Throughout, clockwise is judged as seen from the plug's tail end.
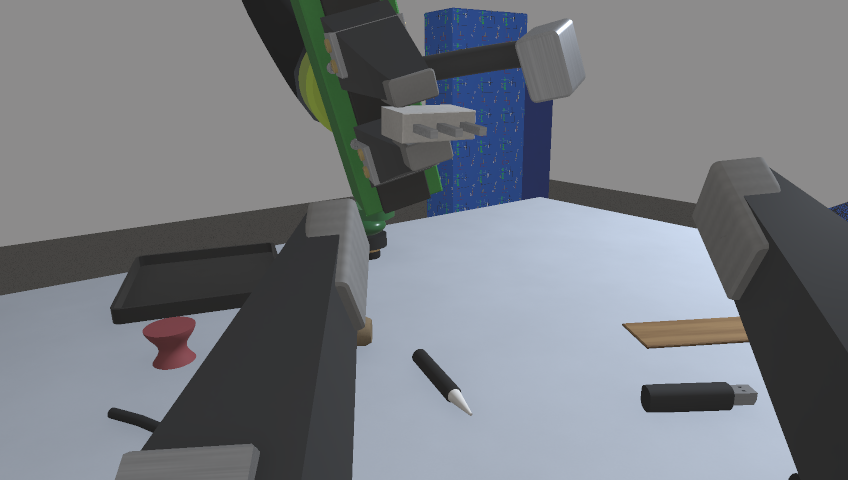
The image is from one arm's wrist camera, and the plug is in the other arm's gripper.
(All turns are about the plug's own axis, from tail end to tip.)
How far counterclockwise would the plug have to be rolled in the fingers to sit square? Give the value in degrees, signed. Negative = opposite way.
-16
